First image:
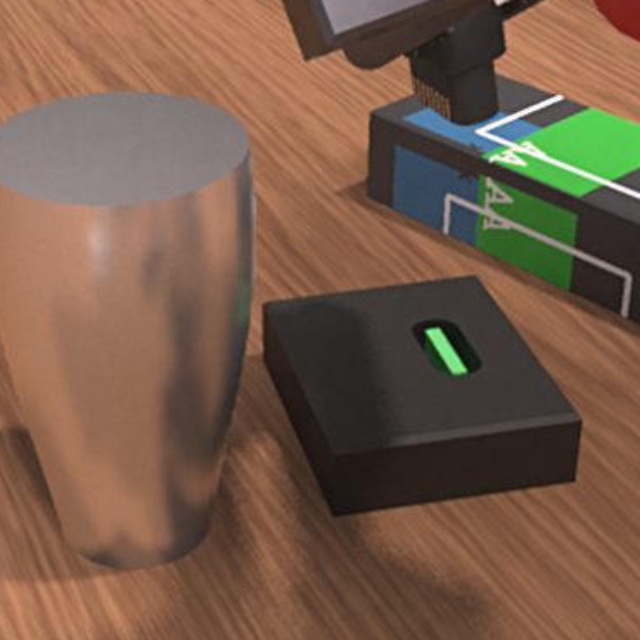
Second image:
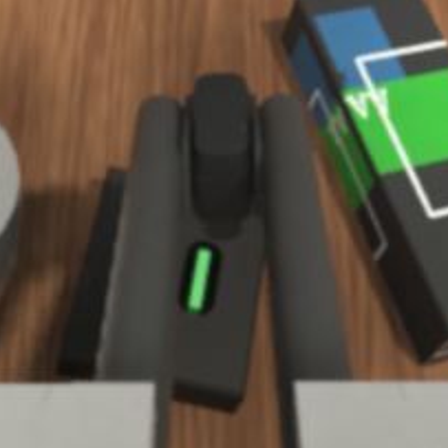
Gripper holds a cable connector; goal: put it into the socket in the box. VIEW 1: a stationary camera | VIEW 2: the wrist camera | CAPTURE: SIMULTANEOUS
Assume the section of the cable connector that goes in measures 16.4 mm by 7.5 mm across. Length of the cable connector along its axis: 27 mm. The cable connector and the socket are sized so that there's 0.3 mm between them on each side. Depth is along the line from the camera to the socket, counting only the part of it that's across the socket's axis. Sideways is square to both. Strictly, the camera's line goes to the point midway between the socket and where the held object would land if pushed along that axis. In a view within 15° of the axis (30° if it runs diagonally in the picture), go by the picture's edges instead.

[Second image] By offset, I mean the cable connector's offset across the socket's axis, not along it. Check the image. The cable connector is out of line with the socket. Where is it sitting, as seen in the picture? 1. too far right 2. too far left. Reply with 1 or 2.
2
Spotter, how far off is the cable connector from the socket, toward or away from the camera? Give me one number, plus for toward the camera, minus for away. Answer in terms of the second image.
+4.8 mm
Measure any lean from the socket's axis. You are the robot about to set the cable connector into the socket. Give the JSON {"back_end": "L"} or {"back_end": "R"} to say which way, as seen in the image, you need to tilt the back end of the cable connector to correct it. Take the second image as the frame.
{"back_end": "R"}
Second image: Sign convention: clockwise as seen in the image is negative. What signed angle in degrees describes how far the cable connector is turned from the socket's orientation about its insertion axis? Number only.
9.6
